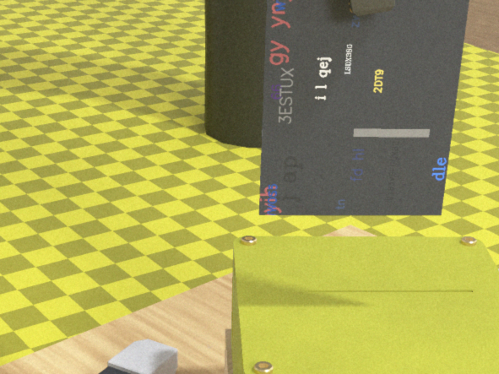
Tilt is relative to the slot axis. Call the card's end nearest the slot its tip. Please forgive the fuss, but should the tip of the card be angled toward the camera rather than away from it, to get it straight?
Yes

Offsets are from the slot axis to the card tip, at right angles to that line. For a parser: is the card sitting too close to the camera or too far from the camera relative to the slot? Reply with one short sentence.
It is too close to the camera.

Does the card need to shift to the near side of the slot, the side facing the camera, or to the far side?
far

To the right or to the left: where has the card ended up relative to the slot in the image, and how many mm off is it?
To the left, 14 mm

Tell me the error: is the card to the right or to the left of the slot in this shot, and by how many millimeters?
To the left, 14 millimeters
